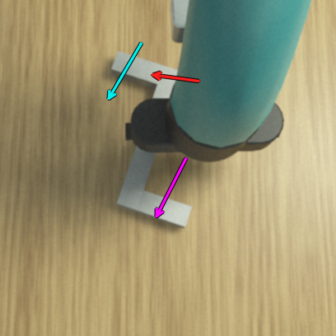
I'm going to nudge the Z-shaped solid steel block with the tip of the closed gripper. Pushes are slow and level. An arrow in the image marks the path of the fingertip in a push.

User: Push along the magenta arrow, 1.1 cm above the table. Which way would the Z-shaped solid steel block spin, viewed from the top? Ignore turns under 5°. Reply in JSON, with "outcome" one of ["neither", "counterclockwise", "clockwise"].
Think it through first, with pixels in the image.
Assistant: The push goes from [185, 158] to [156, 216].
In the image, it goes mostly down.
The center of mass is at [150, 138].
The push's line passes right of the center of mass.
Pushing down, right of the center of mass, turns it clockwise.
Answer: {"outcome": "clockwise"}
